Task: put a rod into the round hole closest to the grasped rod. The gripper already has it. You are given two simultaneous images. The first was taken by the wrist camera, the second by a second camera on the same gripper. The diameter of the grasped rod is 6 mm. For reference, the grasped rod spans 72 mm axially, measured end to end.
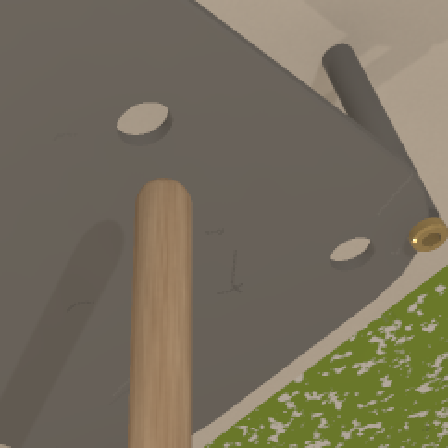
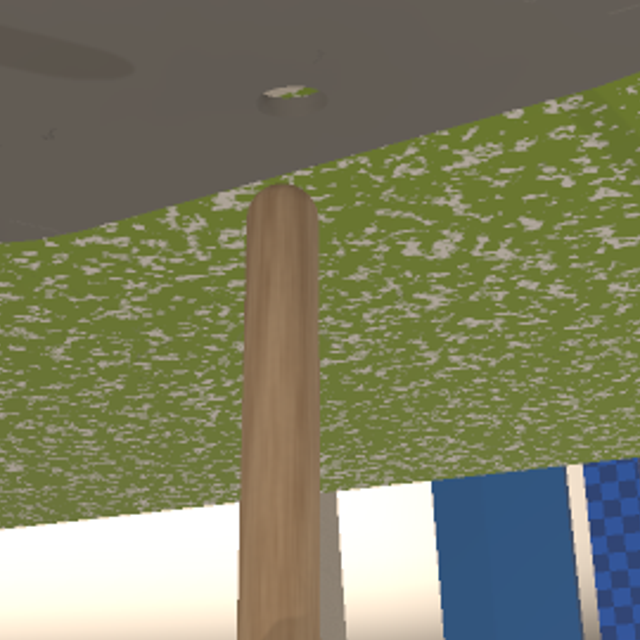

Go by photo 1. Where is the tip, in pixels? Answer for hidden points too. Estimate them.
[163, 184]
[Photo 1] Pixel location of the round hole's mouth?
[144, 124]
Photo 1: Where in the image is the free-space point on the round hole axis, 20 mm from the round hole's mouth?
[192, 257]
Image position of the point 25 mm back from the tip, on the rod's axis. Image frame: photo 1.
[160, 390]
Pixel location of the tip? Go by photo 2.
[282, 191]
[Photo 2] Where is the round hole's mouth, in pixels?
[291, 102]
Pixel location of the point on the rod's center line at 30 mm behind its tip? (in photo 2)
[279, 512]
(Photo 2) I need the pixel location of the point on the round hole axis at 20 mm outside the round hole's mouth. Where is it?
[306, 326]
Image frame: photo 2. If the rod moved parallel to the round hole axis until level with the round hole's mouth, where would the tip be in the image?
[277, 101]
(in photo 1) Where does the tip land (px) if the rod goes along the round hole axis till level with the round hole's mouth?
[145, 132]
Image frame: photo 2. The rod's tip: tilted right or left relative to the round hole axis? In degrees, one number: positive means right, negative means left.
3
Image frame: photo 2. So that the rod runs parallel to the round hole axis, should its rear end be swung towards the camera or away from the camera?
Away
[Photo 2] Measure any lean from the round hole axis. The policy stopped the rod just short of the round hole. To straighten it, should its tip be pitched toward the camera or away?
Its tip should be pitched toward the camera.
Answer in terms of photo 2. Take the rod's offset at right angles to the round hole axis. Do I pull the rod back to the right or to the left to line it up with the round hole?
right
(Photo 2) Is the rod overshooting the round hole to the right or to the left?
left
